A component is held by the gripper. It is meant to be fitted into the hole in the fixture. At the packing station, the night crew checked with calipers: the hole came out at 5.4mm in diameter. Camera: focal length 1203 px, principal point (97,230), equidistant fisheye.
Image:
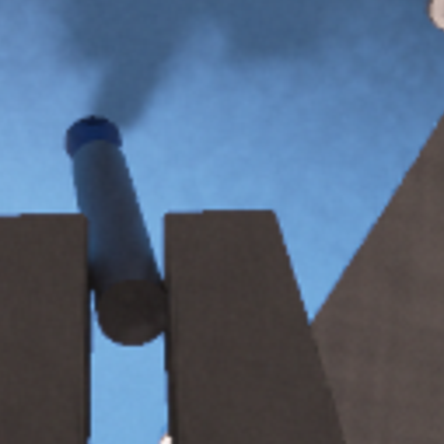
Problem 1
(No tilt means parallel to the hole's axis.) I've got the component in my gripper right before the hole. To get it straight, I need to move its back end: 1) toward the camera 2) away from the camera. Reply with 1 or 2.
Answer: 2

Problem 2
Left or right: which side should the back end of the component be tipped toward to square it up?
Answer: Left

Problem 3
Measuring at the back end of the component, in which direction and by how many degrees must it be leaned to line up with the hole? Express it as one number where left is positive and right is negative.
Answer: +4°

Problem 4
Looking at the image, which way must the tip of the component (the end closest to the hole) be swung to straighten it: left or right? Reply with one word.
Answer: right

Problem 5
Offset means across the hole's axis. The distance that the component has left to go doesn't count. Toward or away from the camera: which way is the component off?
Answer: Toward the camera

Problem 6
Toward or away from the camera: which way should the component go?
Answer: Away from the camera

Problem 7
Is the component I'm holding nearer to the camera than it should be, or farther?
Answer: It's nearer than it should be.
